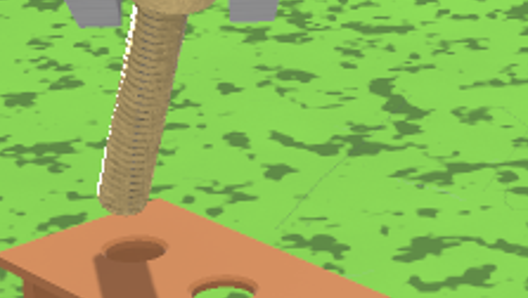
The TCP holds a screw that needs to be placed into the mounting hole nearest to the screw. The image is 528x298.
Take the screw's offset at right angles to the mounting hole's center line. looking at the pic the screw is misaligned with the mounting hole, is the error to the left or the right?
to the left
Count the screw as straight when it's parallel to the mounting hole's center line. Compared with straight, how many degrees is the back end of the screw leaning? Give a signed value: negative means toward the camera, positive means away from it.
-25°
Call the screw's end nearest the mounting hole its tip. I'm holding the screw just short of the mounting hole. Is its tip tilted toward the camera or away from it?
Away from the camera.
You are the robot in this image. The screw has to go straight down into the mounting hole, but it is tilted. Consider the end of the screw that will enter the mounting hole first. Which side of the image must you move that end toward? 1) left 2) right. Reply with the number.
2
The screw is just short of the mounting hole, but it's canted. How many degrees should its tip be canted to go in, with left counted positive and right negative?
-11°
